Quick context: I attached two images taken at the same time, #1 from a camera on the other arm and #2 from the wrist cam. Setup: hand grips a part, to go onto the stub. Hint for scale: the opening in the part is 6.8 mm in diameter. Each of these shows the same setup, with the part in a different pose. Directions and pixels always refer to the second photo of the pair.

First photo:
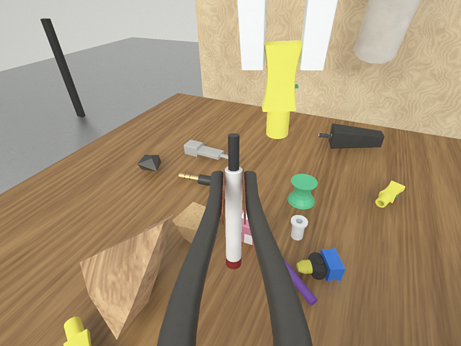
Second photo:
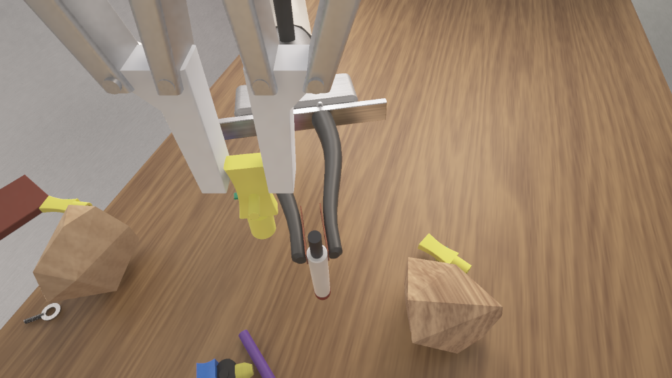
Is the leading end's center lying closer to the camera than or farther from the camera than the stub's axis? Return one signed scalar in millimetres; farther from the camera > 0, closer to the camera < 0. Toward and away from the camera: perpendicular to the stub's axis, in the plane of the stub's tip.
9.8

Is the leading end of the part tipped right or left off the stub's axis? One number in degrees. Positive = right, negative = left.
-4
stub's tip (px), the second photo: x=314, y=236
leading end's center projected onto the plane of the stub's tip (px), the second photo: x=264, y=231

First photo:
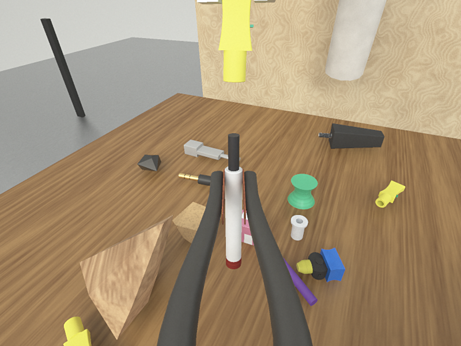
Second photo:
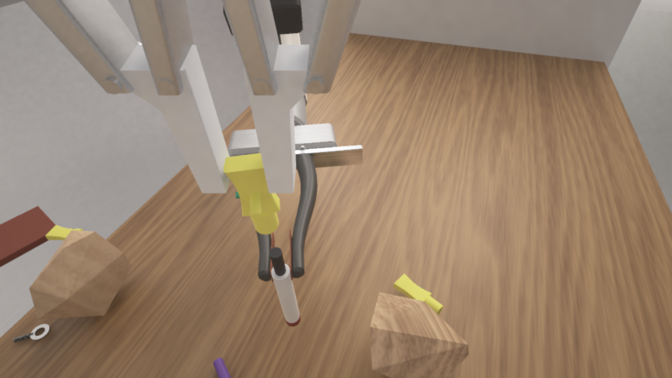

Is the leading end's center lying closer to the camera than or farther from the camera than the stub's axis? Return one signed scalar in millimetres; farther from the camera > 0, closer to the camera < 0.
-1.1

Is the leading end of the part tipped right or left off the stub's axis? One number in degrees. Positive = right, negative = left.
2
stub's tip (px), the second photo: x=275, y=252
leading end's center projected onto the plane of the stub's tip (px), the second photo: x=275, y=254

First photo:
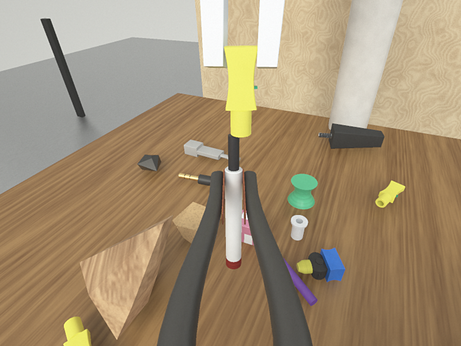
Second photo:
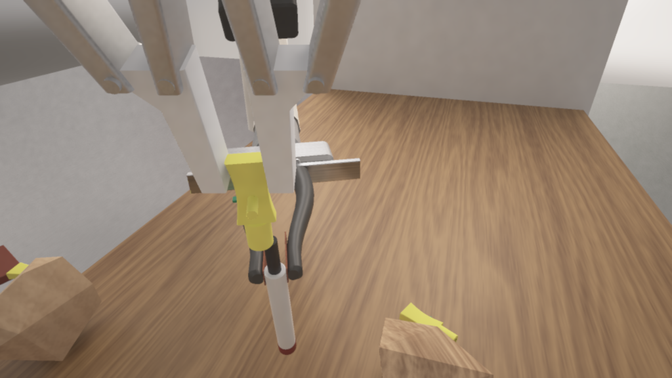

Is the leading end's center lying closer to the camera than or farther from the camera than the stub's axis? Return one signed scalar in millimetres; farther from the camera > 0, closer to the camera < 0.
-0.4

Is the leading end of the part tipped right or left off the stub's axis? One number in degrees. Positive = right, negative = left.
-1
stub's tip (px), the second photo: x=269, y=240
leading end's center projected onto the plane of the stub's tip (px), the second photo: x=260, y=243

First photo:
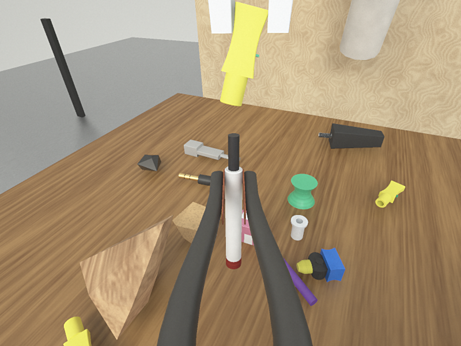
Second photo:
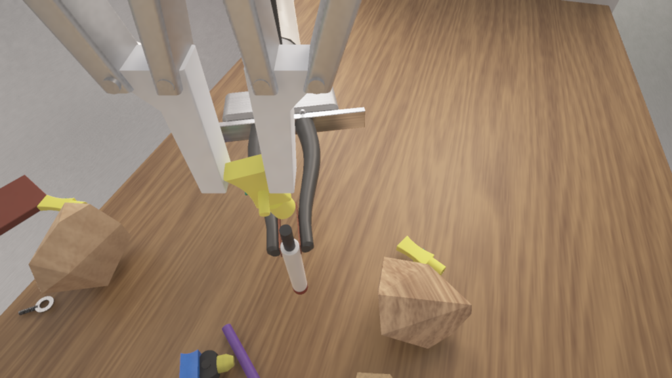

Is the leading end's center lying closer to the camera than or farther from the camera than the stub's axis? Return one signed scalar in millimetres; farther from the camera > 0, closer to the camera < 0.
2.4

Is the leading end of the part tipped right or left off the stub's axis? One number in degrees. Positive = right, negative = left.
14
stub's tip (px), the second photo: x=285, y=230
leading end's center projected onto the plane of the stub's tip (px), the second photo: x=288, y=224
